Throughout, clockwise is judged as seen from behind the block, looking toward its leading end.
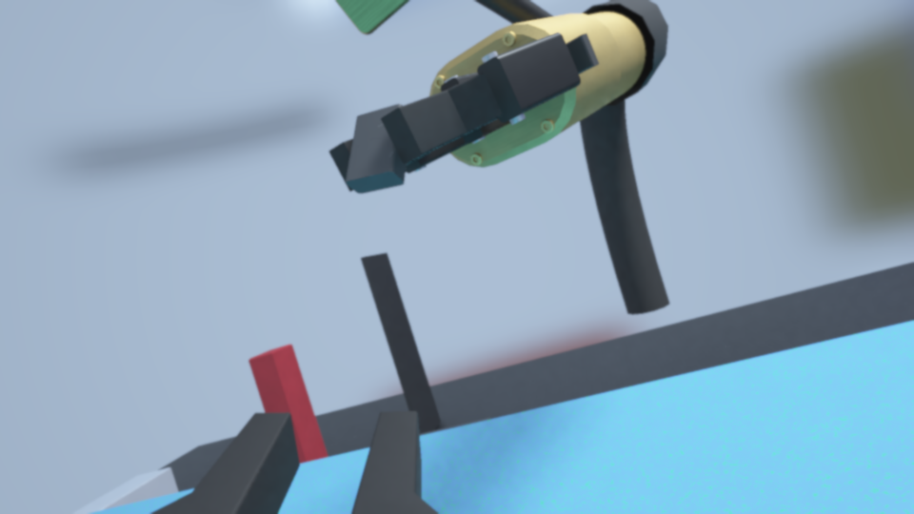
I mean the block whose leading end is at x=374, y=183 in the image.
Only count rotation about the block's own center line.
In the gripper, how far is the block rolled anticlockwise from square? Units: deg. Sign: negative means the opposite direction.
17

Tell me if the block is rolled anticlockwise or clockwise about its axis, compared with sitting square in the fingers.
Anticlockwise
